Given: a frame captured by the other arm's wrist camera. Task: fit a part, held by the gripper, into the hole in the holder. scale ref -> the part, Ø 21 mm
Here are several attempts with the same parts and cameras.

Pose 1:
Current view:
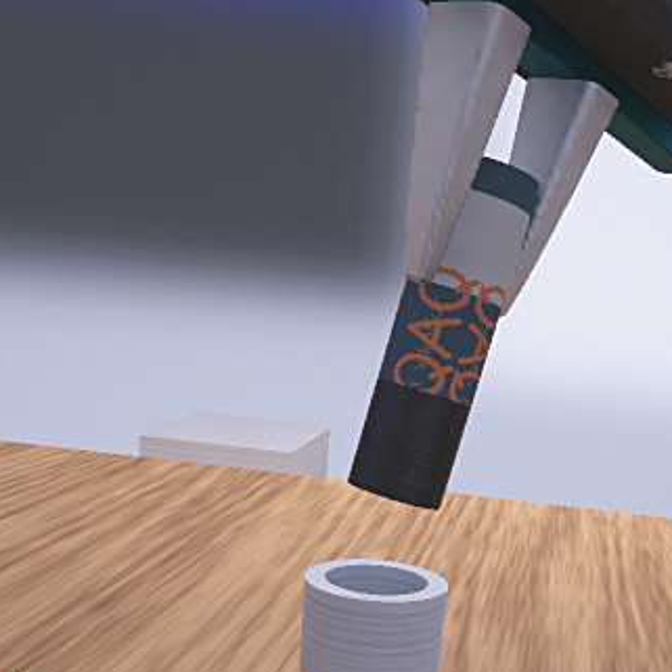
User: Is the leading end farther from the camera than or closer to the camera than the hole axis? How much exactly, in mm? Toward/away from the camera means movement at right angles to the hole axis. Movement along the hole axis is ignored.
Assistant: closer, 2 mm

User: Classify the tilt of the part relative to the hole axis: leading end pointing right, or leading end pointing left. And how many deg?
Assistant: left, 12°

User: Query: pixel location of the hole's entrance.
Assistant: (376, 579)

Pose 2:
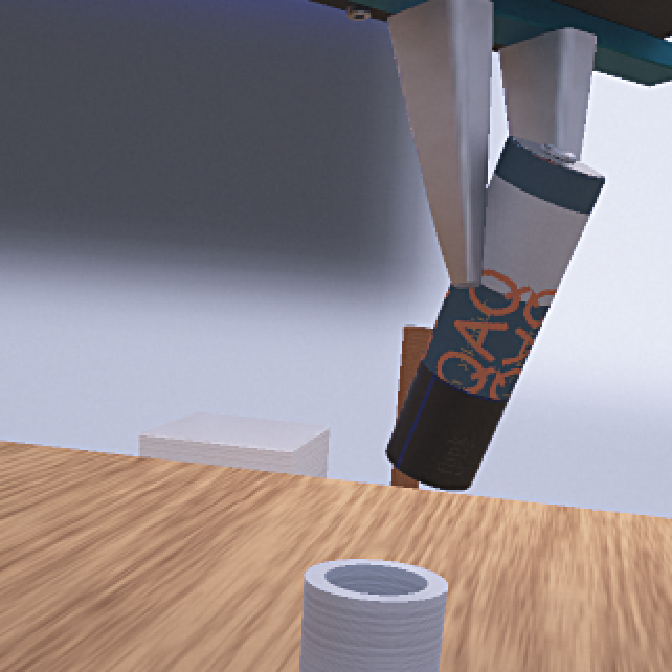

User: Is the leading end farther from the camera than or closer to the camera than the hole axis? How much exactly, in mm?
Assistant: farther, 10 mm

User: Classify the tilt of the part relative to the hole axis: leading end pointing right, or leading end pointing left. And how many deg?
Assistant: left, 16°

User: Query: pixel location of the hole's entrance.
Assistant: (376, 579)

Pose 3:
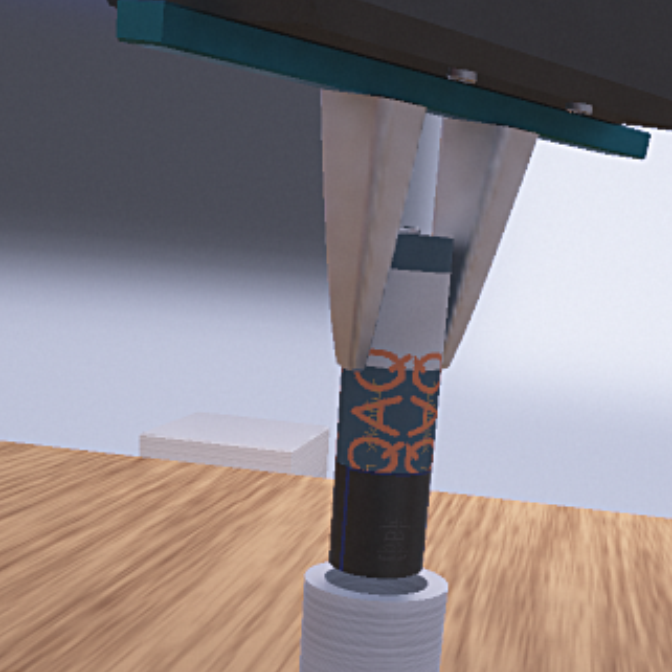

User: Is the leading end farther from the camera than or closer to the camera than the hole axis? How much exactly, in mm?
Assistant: closer, 1 mm

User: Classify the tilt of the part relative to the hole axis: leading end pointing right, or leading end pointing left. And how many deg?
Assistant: 0°

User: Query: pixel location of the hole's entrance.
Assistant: (376, 579)
